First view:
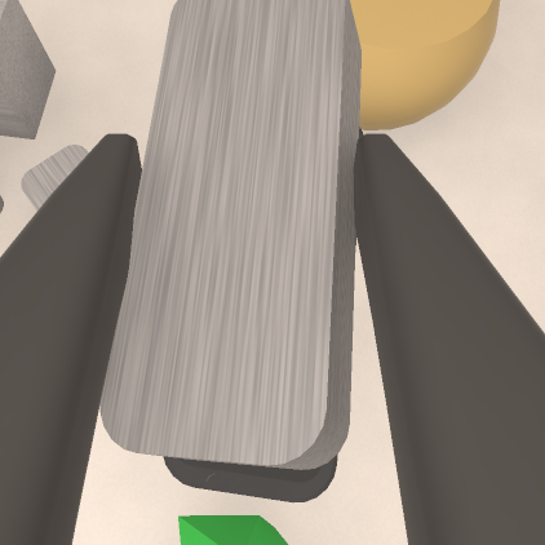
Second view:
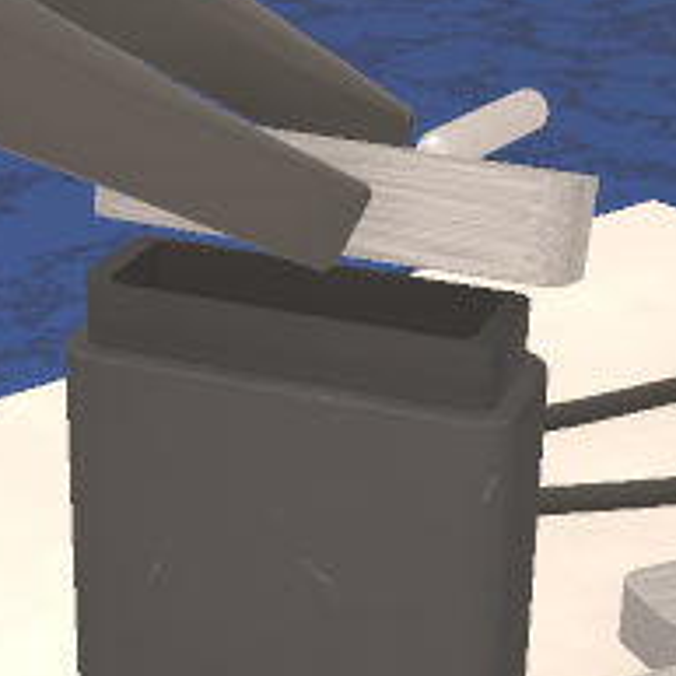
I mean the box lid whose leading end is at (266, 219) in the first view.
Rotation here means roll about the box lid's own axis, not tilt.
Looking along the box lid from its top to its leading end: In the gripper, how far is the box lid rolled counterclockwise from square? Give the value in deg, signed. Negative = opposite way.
-5

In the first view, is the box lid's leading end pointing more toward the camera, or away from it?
away

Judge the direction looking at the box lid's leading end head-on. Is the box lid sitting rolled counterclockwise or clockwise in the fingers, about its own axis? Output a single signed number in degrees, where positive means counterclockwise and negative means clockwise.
5

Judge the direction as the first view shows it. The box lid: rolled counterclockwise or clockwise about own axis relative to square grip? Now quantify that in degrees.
5° clockwise

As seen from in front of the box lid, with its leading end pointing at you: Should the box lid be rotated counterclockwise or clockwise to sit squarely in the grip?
clockwise
